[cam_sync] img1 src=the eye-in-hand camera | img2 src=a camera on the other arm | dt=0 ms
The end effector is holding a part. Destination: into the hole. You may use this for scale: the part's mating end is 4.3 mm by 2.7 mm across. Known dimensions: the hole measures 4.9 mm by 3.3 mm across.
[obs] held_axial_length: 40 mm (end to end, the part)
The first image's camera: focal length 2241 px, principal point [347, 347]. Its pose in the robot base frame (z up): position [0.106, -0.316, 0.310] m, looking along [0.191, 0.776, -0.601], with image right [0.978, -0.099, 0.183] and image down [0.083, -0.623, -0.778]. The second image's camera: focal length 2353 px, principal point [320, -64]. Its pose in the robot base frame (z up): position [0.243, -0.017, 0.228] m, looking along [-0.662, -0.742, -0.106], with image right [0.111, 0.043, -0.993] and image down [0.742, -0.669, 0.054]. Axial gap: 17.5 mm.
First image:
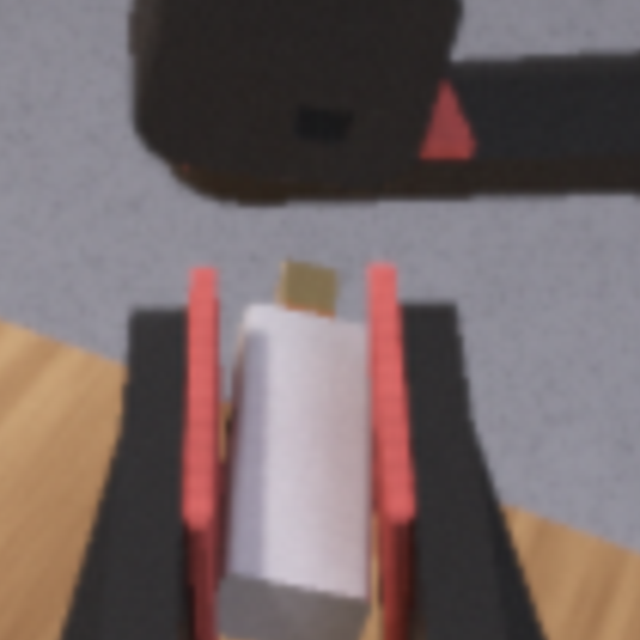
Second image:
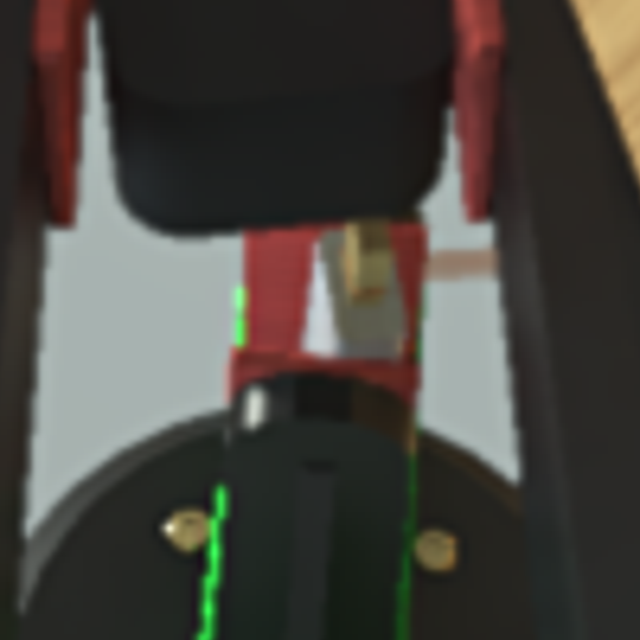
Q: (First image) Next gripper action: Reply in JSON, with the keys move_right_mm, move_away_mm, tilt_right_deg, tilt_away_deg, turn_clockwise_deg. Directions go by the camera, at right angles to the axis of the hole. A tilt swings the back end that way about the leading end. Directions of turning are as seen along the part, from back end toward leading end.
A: {"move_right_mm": 3.0, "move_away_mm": -2.5, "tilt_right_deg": 6, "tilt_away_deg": 3, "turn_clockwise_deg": -1}

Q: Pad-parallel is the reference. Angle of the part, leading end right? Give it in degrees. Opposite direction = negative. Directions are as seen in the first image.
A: 2.9

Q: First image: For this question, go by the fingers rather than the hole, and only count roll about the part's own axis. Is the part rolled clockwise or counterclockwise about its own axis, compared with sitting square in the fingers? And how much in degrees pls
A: Can't tell exactly from this view: probably between 18.0° clockwise and 11.0° counterclockwise. I'd look again from closer, or from another side.
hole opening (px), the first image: [322, 126]
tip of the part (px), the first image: [307, 277]
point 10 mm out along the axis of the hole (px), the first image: [332, 193]
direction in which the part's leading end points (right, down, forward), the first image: [0.02, -0.60, 0.80]
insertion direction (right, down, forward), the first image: [-0.10, -0.63, 0.77]
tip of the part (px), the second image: [371, 230]
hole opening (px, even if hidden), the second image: [342, 120]
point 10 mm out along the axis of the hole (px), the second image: [337, 200]
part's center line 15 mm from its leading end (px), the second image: [356, 314]
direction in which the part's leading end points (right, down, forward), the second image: [0.07, -0.58, -0.81]
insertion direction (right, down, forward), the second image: [0.03, -0.67, -0.74]
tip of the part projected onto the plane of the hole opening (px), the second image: [382, 94]
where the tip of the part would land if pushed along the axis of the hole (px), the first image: [291, 154]

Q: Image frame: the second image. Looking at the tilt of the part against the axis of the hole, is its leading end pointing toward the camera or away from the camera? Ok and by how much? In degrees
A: 6.5° toward

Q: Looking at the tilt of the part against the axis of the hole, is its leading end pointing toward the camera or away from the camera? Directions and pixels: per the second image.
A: toward
